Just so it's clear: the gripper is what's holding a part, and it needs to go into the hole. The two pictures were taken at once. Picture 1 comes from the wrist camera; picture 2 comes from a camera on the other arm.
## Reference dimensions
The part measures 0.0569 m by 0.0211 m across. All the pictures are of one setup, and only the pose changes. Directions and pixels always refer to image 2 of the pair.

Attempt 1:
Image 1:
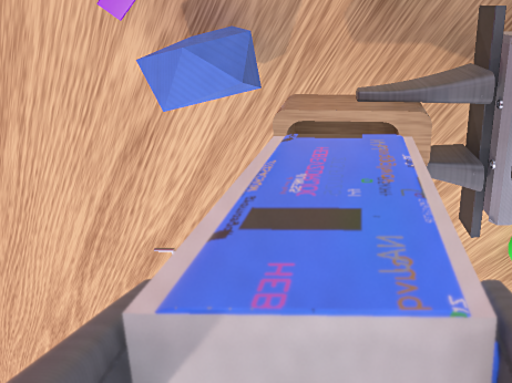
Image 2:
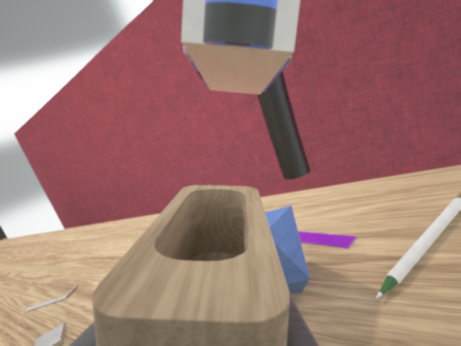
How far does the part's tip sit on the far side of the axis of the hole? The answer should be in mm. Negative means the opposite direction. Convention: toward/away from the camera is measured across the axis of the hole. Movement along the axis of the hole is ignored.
-2
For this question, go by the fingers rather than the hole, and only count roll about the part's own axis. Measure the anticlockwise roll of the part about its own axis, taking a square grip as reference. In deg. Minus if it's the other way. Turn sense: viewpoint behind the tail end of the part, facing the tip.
0.0
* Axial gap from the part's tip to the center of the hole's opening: 39 mm

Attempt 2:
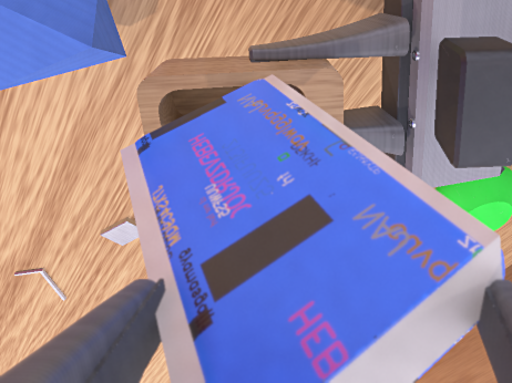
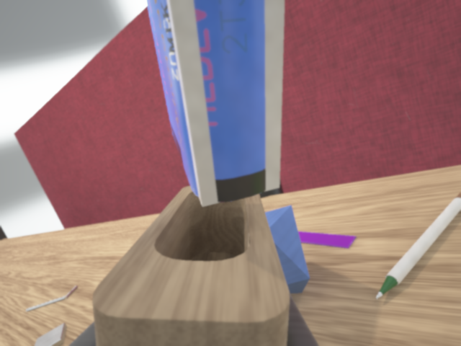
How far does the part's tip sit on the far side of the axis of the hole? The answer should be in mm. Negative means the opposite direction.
+7
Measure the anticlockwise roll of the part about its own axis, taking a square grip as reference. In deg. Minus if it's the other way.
+16.2
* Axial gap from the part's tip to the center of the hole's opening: 18 mm

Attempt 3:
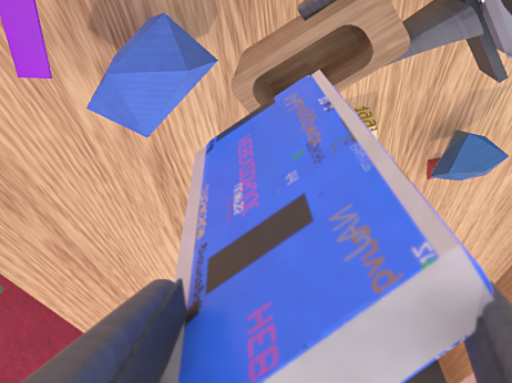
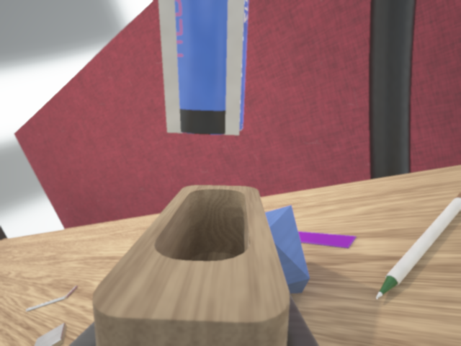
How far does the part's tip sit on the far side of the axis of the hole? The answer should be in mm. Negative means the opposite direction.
+20
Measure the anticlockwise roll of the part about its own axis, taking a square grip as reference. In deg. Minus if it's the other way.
+30.3
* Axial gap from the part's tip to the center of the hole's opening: 30 mm

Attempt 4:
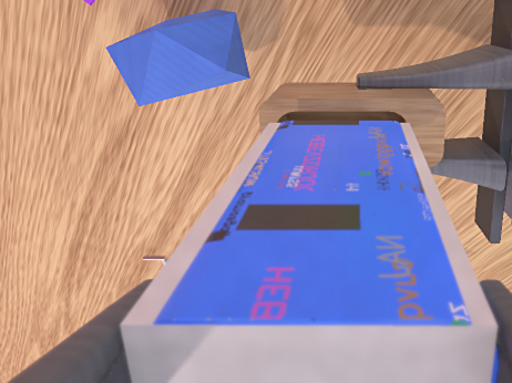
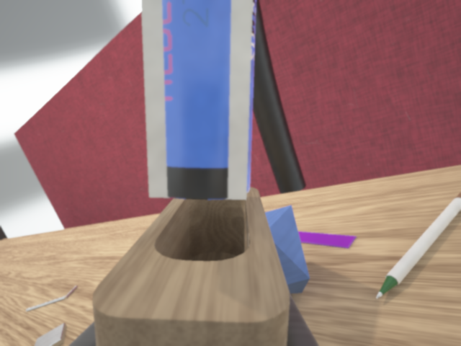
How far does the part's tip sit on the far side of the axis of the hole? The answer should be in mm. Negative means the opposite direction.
0
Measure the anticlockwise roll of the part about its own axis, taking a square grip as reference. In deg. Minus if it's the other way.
0.0
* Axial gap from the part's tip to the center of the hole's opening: 12 mm
